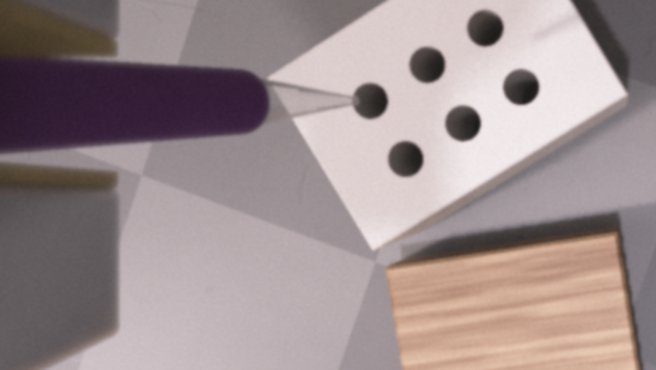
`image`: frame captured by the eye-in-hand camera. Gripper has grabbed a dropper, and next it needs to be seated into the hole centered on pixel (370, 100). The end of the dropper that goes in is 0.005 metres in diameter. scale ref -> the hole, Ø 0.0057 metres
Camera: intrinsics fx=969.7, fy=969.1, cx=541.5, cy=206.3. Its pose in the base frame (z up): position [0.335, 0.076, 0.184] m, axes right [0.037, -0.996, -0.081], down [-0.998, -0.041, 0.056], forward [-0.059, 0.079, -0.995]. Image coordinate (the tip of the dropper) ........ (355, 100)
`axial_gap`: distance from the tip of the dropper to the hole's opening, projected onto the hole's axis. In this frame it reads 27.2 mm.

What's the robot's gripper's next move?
Swing the dropper's back end 5° right and 3° toward the top of the picture, pivoting on its leading end. Shift the dropper 5.2 mm left and 1.4 mm toward the top of the picture. Then push it straight in.
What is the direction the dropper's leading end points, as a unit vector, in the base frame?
[0.06, -0.08, -1.00]
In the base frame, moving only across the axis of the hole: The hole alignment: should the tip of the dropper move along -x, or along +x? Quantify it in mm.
1.2 mm +x
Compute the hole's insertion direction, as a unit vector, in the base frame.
[0.00, 0.00, -1.00]
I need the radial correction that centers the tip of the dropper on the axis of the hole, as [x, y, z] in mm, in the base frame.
[1.2, 5.3, 0.0]
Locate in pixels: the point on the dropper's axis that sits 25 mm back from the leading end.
(268, 101)
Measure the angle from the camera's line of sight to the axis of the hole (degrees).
15
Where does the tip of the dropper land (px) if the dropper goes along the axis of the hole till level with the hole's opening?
(403, 110)
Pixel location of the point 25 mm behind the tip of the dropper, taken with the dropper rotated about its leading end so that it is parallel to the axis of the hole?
(287, 87)
